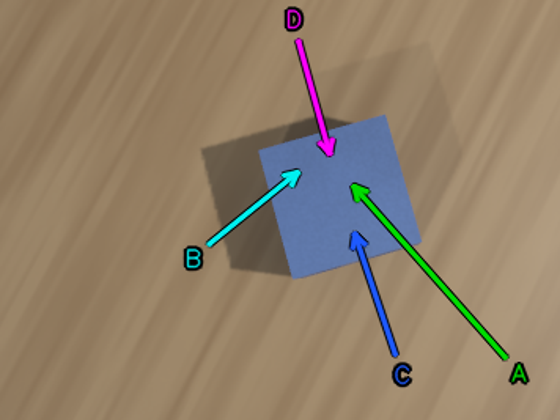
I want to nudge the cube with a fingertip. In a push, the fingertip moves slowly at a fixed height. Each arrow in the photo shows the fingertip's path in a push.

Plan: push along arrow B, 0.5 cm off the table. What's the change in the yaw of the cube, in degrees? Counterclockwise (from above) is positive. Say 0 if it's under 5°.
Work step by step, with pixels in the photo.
The push goes from (209, 244) to (297, 172).
In the photo, it goes mostly right.
The center of mass is at (342, 199).
The push's line passes above the center of mass.
Pushing right, above the center of mass, turns it clockwise.
Answer: -27
